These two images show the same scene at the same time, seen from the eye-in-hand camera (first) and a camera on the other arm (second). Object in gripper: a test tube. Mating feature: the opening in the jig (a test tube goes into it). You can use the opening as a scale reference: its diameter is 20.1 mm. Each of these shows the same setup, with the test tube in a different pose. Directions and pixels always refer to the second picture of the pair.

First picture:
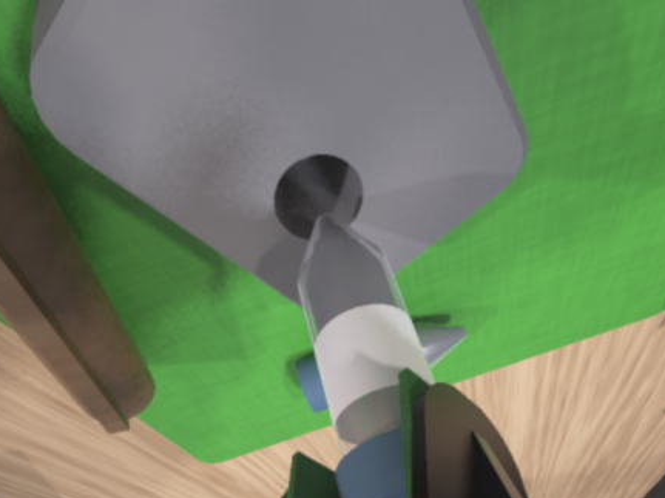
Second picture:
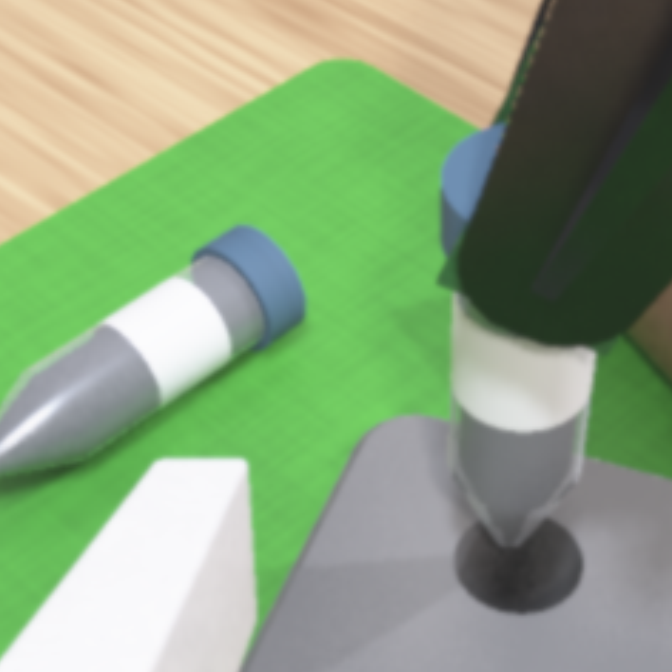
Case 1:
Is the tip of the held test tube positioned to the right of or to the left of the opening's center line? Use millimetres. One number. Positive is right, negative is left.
-2
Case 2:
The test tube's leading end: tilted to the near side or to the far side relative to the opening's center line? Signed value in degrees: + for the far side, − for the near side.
0.0
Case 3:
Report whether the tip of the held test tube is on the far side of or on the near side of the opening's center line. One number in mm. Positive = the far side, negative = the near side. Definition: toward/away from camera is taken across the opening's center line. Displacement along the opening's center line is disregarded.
1
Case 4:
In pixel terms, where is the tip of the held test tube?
[509, 534]

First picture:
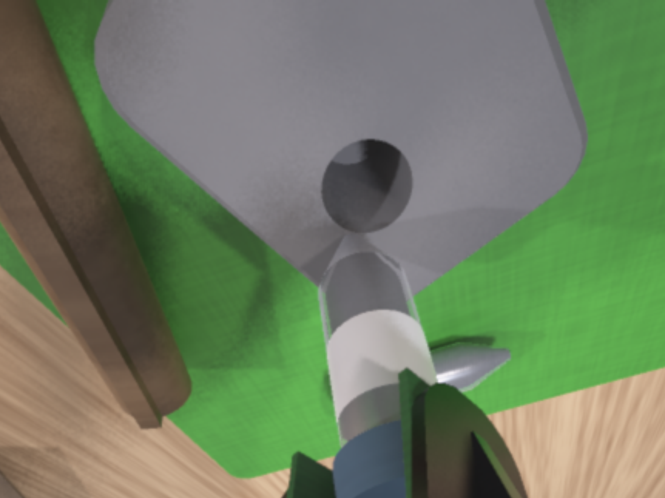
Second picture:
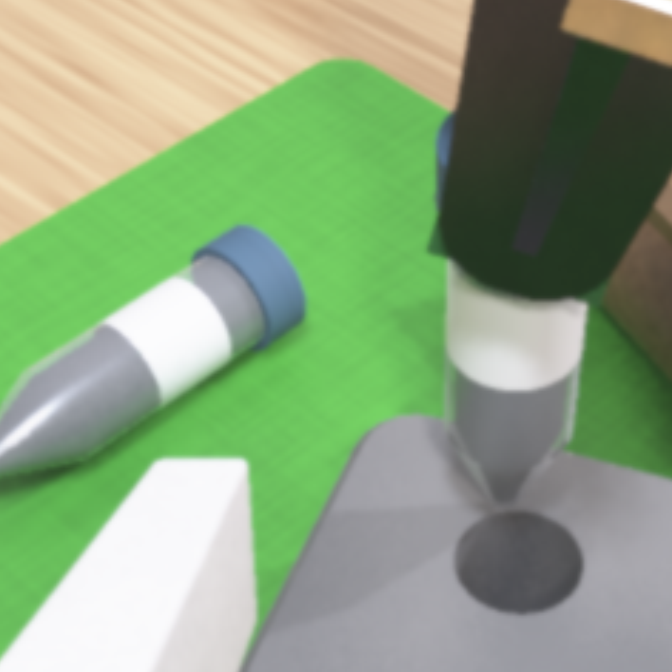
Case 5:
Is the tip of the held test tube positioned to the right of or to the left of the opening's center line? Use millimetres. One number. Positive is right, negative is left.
-3
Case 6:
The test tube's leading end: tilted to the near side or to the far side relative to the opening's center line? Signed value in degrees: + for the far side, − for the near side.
0.0
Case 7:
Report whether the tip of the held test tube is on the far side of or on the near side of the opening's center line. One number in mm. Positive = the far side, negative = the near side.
11
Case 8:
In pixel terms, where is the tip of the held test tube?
[503, 495]

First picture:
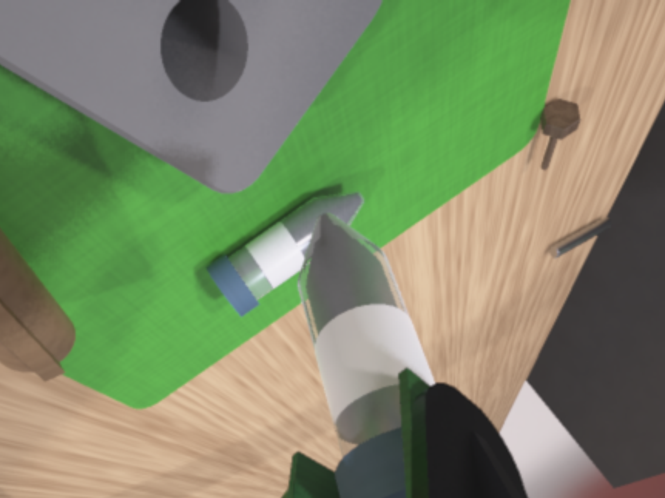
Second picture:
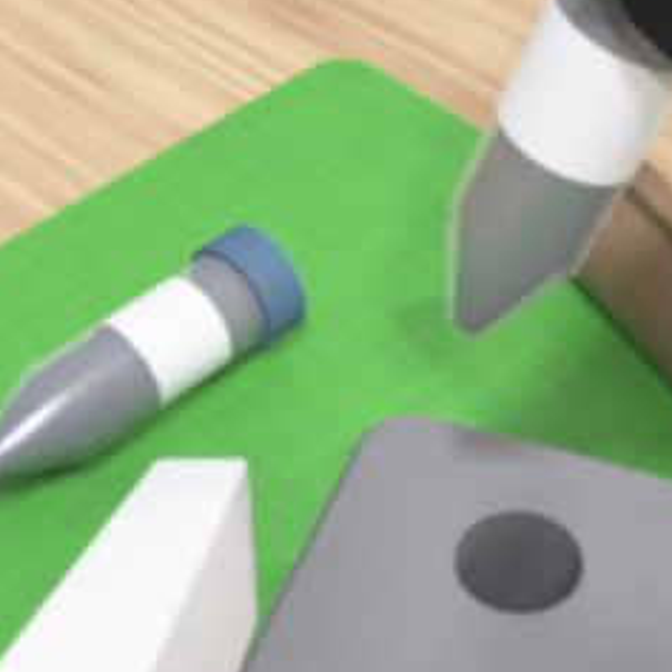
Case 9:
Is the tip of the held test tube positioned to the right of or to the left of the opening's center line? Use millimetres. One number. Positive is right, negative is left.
-10
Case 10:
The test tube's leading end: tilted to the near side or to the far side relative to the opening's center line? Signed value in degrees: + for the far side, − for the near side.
-5.4
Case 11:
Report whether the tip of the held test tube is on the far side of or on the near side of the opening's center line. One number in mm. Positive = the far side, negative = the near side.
7
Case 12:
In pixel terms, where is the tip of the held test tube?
[465, 327]

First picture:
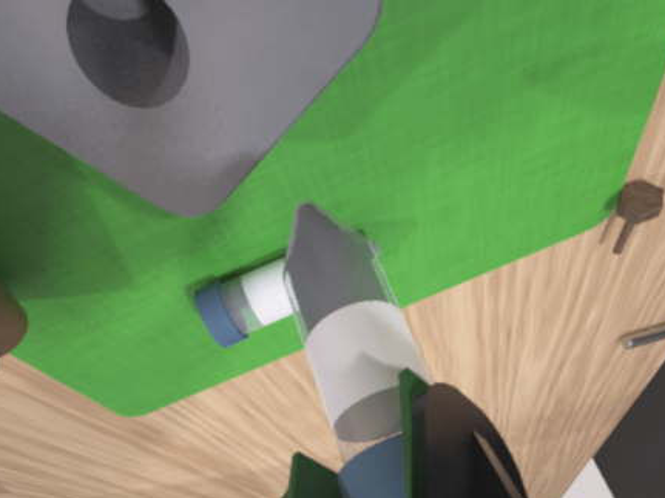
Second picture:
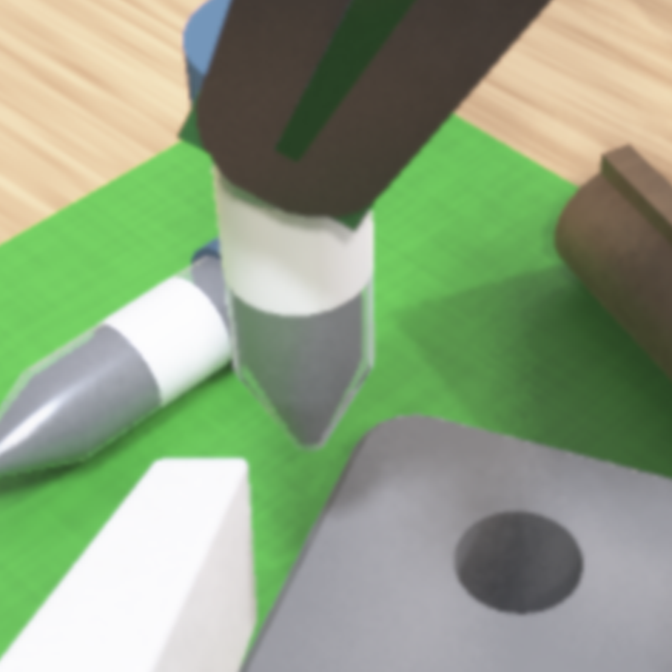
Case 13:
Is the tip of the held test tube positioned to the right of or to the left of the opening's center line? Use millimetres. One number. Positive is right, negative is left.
-31
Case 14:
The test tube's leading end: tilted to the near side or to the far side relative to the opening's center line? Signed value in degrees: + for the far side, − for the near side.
0.0
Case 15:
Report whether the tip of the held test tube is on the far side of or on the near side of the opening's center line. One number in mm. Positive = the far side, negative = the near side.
4
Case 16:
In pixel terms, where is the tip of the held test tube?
[309, 439]

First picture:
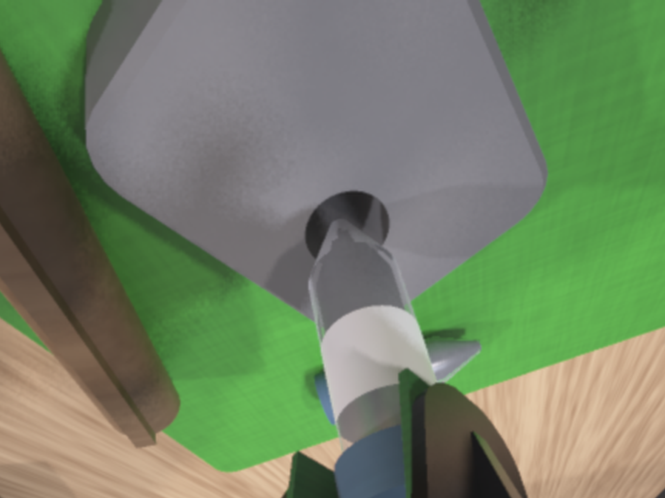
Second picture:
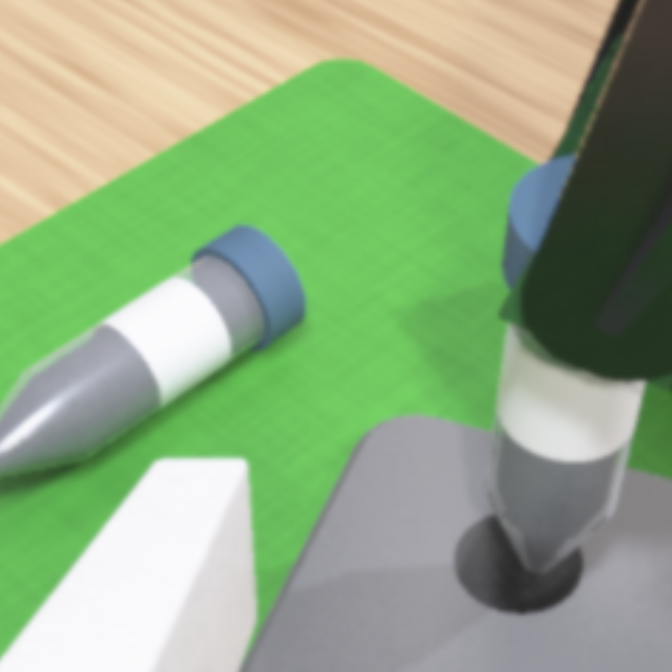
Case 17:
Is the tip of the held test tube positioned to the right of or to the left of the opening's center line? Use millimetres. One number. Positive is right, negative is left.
3
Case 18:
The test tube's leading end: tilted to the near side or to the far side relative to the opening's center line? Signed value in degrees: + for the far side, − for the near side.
-0.4
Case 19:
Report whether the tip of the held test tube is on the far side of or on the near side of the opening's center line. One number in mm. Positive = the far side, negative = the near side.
-1
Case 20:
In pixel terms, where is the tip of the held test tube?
[538, 560]

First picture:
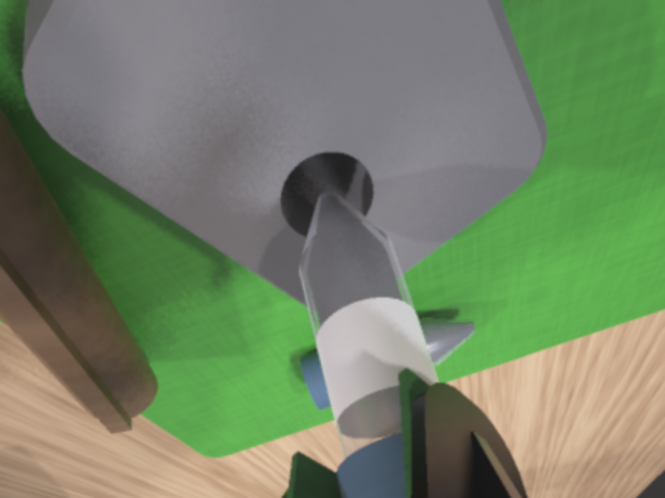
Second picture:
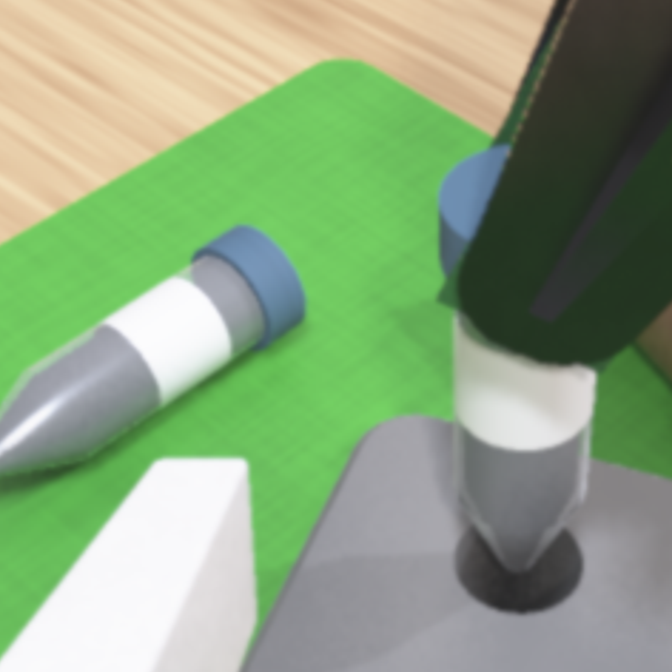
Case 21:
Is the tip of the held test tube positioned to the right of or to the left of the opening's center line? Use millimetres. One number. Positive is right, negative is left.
0
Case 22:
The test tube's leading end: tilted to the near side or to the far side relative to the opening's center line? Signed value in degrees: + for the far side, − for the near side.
-2.5
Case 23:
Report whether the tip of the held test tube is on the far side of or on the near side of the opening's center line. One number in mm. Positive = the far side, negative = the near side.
0
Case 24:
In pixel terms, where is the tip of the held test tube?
[517, 560]
